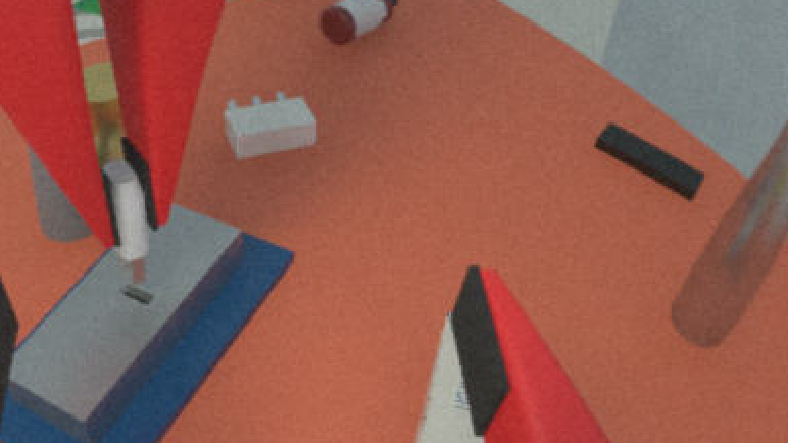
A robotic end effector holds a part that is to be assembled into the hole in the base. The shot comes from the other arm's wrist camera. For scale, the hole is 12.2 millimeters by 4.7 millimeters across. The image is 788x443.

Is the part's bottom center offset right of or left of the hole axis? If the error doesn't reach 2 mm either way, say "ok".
ok
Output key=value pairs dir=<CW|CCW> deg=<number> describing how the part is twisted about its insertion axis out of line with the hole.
dir=CW deg=28.5
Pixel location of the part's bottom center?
(132, 272)
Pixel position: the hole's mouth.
(136, 294)
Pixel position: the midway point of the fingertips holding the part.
(127, 224)
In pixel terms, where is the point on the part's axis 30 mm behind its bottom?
(122, 198)
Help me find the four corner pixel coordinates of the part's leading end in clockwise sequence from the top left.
(118, 263), (130, 259), (146, 280), (133, 285)
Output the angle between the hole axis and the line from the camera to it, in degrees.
42.0°
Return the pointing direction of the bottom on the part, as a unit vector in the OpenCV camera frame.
[-0.01, 0.67, 0.74]
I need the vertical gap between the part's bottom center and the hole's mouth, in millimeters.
11 mm
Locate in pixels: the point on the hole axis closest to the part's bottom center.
(132, 272)
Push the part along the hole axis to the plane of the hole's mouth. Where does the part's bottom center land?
(136, 294)
